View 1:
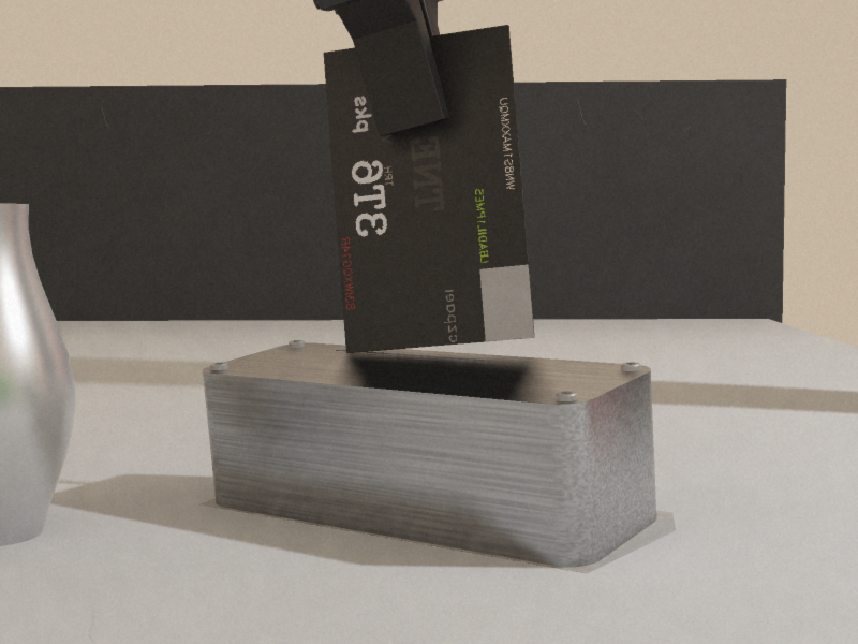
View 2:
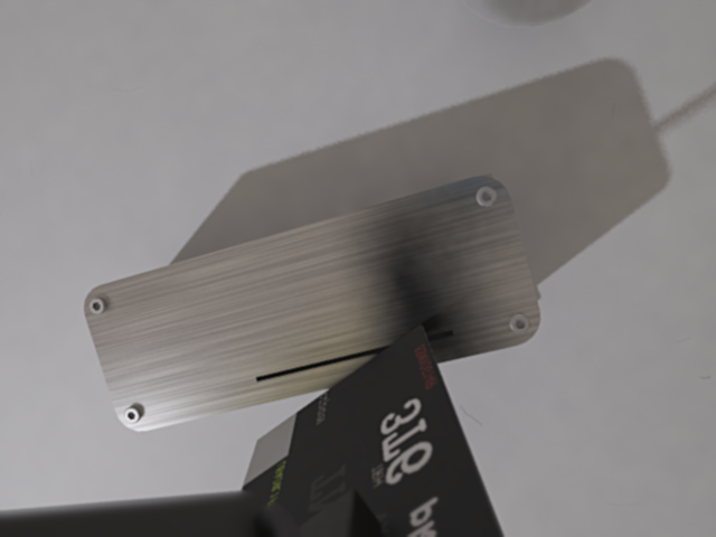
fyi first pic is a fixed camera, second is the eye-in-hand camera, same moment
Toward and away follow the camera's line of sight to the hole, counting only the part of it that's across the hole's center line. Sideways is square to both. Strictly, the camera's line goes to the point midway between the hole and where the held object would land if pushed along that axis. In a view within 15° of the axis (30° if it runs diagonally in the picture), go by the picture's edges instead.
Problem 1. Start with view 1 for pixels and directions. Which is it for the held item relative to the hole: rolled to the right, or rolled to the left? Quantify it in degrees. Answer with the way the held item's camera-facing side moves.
21° right
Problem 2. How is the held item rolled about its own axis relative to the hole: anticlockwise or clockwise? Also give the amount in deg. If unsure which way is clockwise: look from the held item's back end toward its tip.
21° anticlockwise
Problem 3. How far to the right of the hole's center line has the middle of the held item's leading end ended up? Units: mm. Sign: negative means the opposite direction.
7.5
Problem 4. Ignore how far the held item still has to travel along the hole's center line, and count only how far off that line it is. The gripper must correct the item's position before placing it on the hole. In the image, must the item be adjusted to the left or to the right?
To the left
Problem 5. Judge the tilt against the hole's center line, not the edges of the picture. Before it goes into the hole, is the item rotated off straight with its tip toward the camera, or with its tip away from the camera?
It's rotated with its tip toward the camera.
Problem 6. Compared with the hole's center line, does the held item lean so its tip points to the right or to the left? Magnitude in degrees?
0°
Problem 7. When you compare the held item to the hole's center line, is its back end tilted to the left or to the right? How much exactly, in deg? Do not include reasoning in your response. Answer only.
0°
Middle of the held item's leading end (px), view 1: x=438, y=345
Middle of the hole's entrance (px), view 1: x=412, y=355
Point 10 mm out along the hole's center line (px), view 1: x=409, y=319
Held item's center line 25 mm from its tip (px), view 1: x=431, y=256
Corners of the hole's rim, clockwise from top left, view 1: x=336, y=350, x=340, y=349, x=494, y=360, x=491, y=361
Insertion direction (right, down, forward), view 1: [0.07, 0.98, 0.17]
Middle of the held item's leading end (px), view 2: x=338, y=384
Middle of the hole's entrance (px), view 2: x=351, y=356
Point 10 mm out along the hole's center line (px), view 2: x=344, y=368
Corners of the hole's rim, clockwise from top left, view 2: x=258, y=376, x=448, y=330, x=450, y=336, x=260, y=381
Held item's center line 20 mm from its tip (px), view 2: x=335, y=423
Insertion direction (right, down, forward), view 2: [0.15, -0.11, 0.98]
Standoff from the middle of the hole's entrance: 1.8 mm
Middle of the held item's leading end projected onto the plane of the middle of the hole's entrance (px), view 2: x=339, y=382
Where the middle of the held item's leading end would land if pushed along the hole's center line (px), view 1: x=439, y=352
